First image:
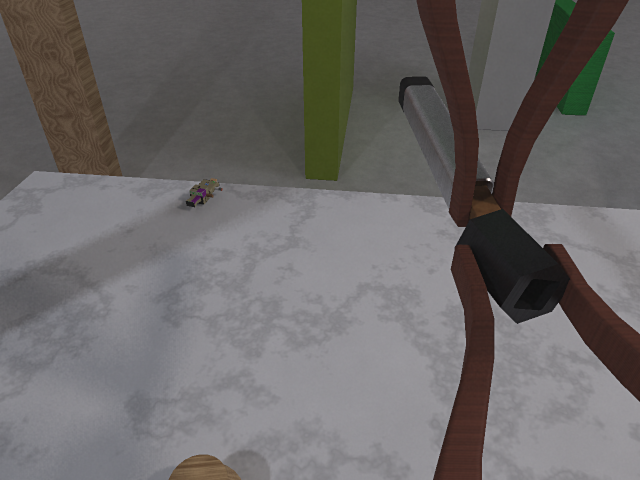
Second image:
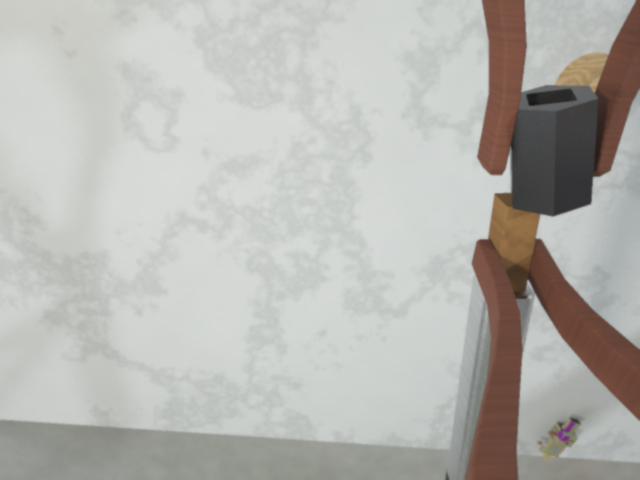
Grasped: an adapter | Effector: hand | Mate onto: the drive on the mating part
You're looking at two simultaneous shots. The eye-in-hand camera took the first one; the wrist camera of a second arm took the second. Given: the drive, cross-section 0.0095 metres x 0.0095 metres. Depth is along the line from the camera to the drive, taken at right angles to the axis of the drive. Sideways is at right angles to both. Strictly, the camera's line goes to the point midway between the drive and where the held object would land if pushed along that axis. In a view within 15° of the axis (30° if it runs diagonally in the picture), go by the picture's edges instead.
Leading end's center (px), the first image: (485, 236)
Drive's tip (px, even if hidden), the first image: (497, 245)
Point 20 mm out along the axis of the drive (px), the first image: (522, 290)
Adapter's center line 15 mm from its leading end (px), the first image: (513, 268)
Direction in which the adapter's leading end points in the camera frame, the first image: [-0.25, -0.57, 0.78]
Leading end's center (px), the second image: (548, 197)
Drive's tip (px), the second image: (517, 199)
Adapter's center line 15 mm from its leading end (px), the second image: (549, 142)
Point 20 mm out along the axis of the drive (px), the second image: (530, 124)
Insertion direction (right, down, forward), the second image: [0.02, 0.89, 0.45]
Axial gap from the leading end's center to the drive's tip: 2 mm
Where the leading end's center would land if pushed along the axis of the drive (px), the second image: (547, 206)
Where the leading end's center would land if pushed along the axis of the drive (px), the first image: (483, 232)
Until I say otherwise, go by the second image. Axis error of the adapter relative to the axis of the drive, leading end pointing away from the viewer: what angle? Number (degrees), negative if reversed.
7
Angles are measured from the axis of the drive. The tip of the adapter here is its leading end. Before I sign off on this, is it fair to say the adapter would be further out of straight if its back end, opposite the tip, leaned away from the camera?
No
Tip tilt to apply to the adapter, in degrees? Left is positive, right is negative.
+9°
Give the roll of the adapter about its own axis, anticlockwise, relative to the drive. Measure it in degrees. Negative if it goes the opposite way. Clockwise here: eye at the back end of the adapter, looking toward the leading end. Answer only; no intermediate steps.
-19
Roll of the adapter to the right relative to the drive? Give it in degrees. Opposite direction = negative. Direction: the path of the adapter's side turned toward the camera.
-19
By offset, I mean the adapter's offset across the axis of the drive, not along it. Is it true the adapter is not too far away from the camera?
Yes
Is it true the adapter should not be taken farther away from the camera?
No
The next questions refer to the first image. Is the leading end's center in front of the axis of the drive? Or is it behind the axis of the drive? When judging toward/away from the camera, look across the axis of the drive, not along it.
In front
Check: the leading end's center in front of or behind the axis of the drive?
In front
